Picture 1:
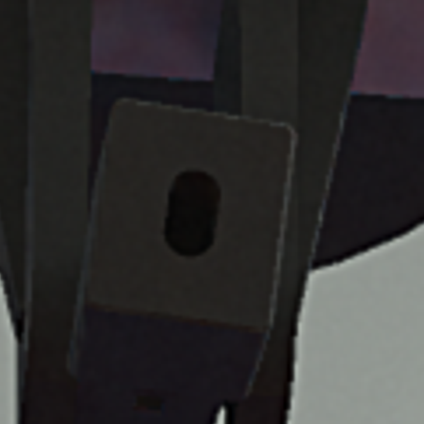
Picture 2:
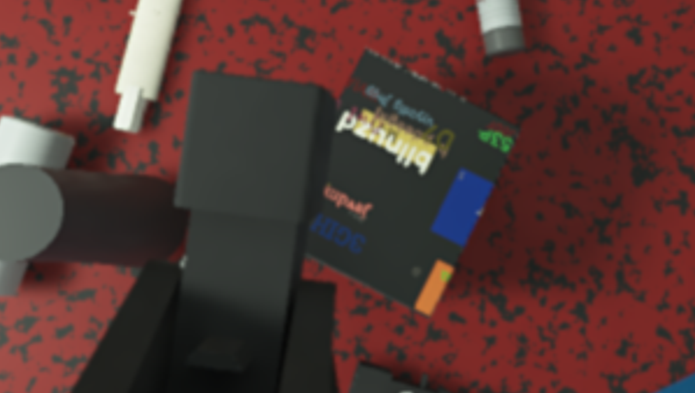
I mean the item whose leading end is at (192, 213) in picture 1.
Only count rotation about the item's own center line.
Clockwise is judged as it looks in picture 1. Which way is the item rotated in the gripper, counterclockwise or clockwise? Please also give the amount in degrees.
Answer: 5 deg clockwise
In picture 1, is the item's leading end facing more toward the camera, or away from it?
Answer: toward
